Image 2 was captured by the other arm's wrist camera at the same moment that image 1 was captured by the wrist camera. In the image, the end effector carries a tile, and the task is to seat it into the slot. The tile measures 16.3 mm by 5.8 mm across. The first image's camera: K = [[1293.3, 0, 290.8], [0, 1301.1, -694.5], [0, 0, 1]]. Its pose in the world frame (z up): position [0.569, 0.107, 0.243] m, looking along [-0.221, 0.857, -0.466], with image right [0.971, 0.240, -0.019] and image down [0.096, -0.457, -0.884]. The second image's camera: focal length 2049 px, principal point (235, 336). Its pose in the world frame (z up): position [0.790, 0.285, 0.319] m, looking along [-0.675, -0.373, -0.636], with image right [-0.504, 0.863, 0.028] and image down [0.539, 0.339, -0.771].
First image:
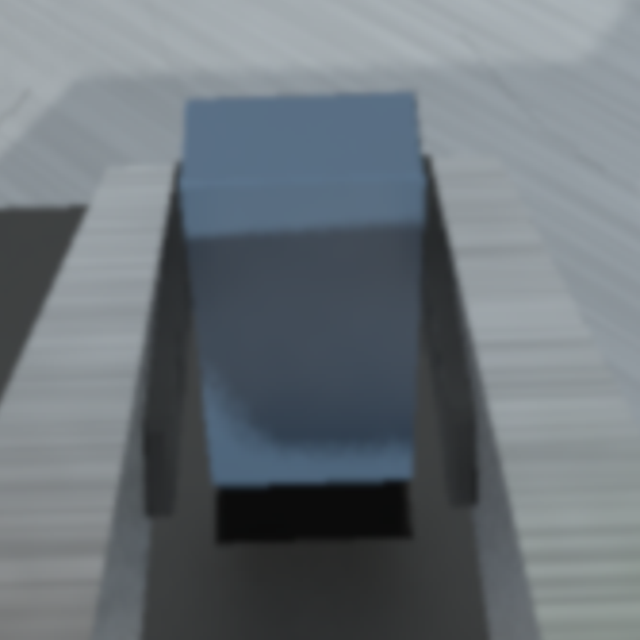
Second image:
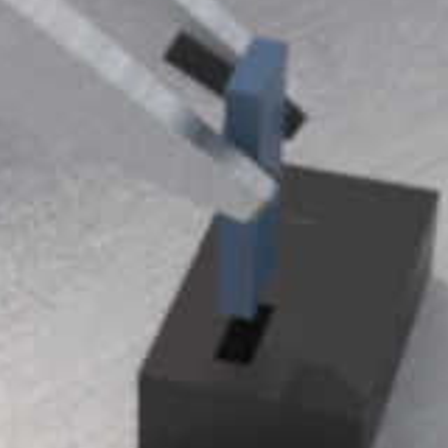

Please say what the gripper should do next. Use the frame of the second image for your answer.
It's lined up and straight, so slide it straight in.
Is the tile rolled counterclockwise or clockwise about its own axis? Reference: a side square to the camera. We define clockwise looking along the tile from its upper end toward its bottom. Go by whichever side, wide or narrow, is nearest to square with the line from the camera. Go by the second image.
Clockwise
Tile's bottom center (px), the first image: (311, 438)
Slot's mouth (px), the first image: (312, 492)
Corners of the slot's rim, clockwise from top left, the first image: (216, 448), (406, 442), (413, 538), (214, 545)
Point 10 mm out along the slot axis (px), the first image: (311, 437)
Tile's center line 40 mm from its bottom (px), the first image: (302, 159)
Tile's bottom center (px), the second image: (247, 287)
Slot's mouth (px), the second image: (244, 331)
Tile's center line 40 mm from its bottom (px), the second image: (256, 81)
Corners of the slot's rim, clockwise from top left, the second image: (239, 298), (276, 305), (250, 366), (212, 359)
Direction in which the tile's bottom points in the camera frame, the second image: [-0.03, 0.77, 0.63]
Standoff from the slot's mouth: 9.6 mm
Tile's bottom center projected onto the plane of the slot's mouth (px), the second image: (245, 332)
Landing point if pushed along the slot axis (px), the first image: (312, 491)
